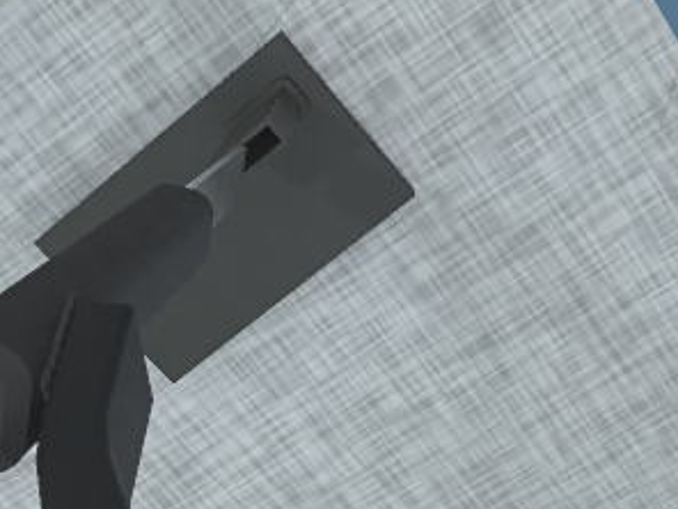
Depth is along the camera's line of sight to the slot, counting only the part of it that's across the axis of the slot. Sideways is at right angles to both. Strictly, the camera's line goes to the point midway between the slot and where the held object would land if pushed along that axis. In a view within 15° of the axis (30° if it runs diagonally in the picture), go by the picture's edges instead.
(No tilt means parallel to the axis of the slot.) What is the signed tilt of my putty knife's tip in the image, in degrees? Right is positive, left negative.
6.0°
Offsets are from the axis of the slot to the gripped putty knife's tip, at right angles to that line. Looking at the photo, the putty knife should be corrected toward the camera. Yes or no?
Yes
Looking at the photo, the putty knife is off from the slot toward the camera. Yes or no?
No
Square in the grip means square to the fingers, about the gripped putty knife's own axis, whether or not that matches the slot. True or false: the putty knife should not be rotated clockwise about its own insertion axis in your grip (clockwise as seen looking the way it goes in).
True
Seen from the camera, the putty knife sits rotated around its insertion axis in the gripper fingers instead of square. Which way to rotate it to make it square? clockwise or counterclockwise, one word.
counterclockwise
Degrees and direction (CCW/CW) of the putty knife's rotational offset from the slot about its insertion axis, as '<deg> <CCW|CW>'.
38.7 CCW
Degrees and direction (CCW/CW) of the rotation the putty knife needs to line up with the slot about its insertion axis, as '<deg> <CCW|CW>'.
38.7 CW
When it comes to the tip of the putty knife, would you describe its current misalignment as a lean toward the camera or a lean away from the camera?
Away
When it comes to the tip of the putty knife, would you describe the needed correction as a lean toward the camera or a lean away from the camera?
Toward
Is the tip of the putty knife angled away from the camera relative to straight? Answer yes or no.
yes
